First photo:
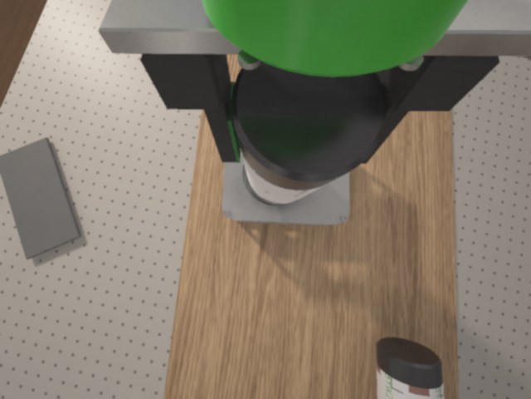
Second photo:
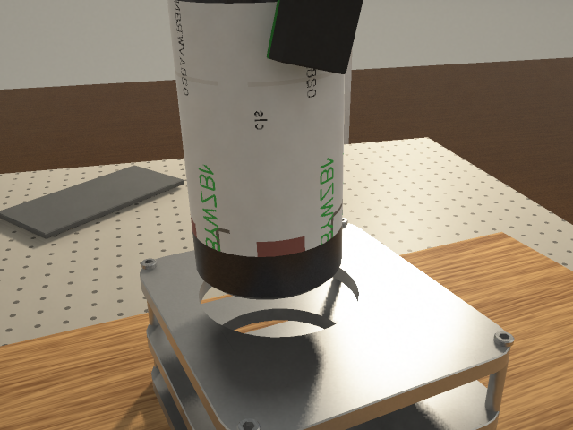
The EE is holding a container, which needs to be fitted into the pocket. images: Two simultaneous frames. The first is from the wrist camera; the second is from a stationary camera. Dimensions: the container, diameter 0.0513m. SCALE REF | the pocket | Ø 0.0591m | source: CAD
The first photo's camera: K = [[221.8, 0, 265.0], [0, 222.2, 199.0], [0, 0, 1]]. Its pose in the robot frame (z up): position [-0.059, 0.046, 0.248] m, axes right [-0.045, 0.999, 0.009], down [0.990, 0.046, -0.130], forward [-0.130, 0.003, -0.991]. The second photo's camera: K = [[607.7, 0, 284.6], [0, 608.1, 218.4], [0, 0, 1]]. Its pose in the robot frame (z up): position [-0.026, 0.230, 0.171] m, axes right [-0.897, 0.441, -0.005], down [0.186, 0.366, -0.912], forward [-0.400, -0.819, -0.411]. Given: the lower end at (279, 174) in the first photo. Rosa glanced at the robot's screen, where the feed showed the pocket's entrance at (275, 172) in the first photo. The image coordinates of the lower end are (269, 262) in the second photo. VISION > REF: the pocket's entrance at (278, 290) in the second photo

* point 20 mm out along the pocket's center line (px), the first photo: (276, 166)
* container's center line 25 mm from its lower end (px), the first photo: (282, 167)
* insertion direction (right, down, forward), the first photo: [-0.01, 0.13, 0.99]
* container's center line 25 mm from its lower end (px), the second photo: (266, 197)
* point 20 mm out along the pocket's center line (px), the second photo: (278, 241)
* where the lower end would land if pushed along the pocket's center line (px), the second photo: (269, 296)
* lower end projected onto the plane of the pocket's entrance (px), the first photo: (278, 178)

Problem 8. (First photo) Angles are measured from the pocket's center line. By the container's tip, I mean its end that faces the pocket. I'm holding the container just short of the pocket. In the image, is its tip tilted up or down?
Up

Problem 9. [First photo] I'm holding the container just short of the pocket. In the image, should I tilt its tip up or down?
Down

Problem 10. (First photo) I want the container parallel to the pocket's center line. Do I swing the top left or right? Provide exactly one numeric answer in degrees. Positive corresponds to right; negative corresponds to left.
-1

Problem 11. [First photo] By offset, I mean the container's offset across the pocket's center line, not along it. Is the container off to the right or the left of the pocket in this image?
The right

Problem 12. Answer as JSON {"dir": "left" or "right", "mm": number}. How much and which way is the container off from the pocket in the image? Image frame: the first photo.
{"dir": "right", "mm": 2}

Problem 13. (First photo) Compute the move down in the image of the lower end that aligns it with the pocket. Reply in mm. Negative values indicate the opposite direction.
-5

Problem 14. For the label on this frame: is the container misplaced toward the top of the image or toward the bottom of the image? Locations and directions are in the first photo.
Bottom

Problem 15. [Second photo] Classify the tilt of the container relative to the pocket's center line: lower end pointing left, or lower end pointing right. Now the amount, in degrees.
1 degree right
